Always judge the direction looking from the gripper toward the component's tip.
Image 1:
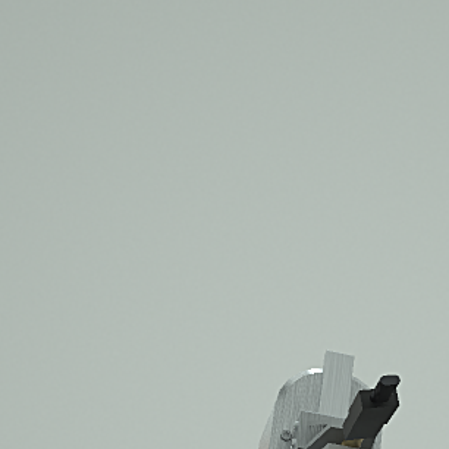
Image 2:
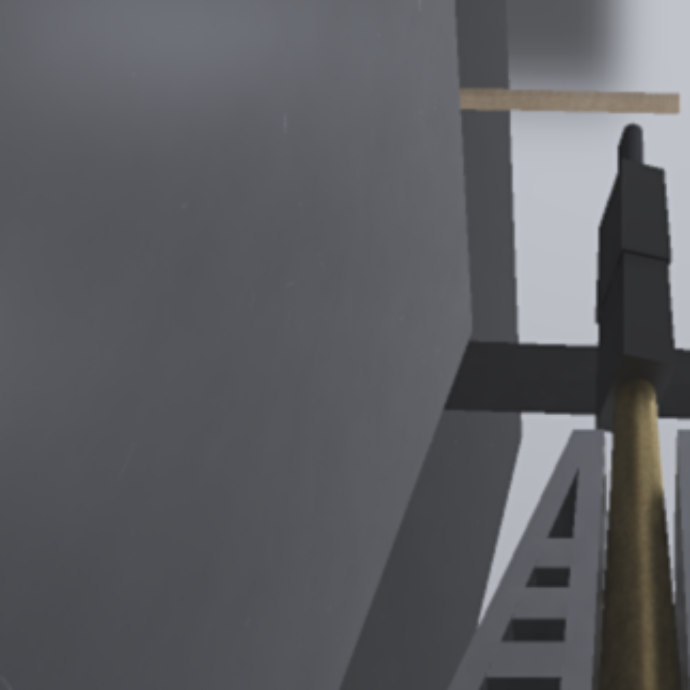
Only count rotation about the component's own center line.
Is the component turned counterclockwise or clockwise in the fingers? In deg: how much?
16.6 deg clockwise
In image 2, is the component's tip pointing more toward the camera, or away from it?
Away
